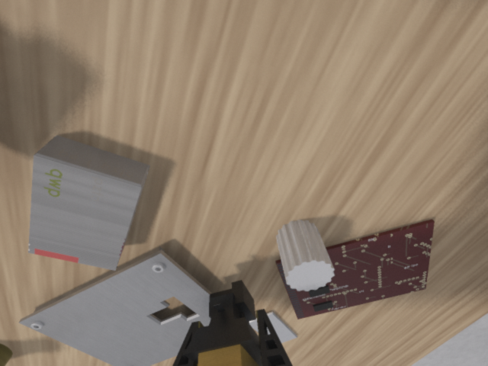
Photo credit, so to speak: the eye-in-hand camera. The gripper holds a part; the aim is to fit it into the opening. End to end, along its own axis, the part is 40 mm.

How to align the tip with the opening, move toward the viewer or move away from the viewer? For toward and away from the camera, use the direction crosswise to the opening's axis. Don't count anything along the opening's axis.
Away
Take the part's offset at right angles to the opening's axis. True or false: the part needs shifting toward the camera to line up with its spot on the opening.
False
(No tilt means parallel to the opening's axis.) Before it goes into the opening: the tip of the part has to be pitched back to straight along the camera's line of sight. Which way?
Away from the lens
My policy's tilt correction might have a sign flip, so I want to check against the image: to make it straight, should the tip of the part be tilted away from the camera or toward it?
The tip should be tilted away from the camera.
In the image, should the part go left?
Yes
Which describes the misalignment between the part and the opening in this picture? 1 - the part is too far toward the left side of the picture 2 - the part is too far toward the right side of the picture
2
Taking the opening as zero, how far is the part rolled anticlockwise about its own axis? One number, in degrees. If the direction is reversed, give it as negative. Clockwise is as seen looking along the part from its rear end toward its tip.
-12
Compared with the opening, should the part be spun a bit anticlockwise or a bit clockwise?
anticlockwise
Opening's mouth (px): (170, 313)
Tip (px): (230, 293)
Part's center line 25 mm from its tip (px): (232, 356)
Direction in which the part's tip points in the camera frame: [-0.08, -0.63, 0.78]
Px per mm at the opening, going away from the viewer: 1.2
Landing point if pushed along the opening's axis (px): (230, 291)
